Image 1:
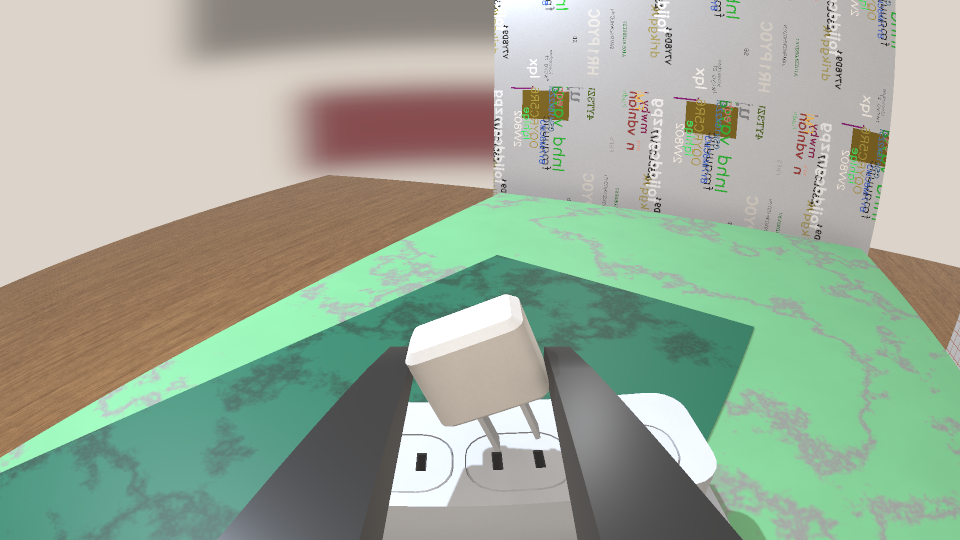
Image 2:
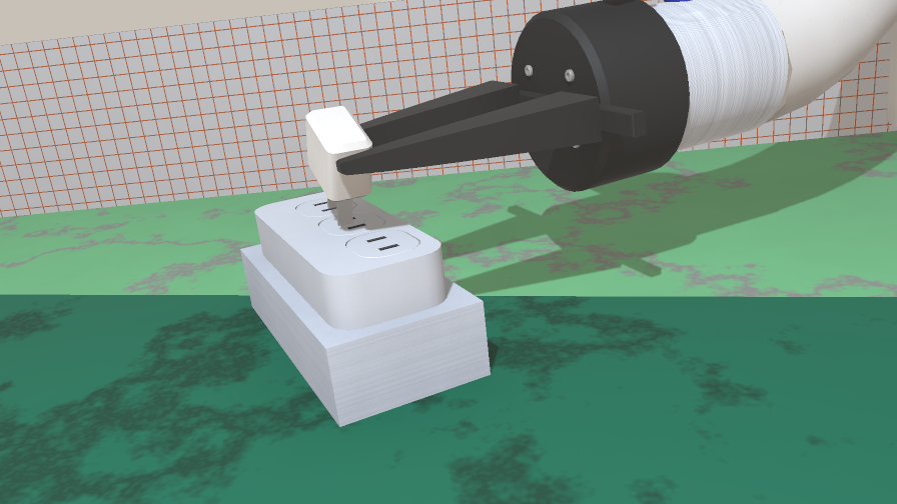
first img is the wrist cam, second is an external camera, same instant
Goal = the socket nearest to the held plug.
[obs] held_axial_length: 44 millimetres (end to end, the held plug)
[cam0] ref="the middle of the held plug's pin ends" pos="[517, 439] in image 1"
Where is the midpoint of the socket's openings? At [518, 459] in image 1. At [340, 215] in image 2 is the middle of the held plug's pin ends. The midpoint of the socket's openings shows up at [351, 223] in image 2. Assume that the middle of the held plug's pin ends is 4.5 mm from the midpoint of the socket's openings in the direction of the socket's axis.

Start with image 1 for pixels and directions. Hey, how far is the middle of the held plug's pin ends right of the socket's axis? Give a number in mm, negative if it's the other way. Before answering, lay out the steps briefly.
Bottom at [517, 439], socket at [518, 459]
Gap along the axis ≈ 4.5 mm
Pushed straight in, it lands at [516, 449]
Its miss has a component of 2.2 px left
Scale that way ≈ 3.29 px/mm
Offset = 2.2 / 3.29 = 0.7 mm
So: -0.7

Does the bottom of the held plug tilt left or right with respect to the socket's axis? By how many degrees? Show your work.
Bottom at [517, 439]
30 mm back along its center line: [480, 364]
If it were straight, that would be at [522, 356]
The difference has a component of 42.0 px left
At about 3.71 px/mm, that's 42.0 / 3.71 = 11.3 mm
Its top leans asin(11.3 / 30) = 22° that way, so its bottom points right
So: Right, 22 deg

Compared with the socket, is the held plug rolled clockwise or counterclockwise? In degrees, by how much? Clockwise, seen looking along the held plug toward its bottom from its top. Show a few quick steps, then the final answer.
Across its bottom, its midline runs from [495, 445] to [539, 431]
Matched to the socket, that would run from [495, 446] to [539, 431]
So it's rolled about 2° clockwise
So: Clockwise, 2 deg

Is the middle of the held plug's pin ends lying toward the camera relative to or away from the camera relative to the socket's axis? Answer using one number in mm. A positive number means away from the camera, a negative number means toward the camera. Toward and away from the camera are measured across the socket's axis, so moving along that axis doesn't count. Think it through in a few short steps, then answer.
Image 1: bottom at [517, 439], socket at [518, 459]
Image 2: bottom at [340, 215], socket at [351, 223]
Let g be the gap along the axis, d the offset away from image 1's camera, and s the offset to the right in image 1
s ≈ -0.7 mm
In image 1 it looks 6.4 mm out along the axis: 0.72 g + 0.7 d = 6.4
In image 2 it looks -4.3 mm across the axis (right is positive): -0.99 d - 0.15 s = -4.3
Solving: g = 4.6 mm, d = 4.4 mm
So: 4.4

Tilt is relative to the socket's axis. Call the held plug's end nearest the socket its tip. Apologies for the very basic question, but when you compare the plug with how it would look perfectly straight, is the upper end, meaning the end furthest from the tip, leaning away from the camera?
No

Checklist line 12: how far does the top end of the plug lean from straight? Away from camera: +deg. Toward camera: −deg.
-4°
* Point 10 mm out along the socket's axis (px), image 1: [520, 435]
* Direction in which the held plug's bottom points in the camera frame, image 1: [0.38, 0.85, 0.36]
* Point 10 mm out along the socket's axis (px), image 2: [348, 200]
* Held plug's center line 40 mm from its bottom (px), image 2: [338, 133]
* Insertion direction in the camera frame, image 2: [0.11, 0.94, 0.33]
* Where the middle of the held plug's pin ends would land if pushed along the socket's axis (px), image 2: [341, 225]

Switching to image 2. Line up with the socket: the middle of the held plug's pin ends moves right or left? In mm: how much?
Right, 4.3 mm
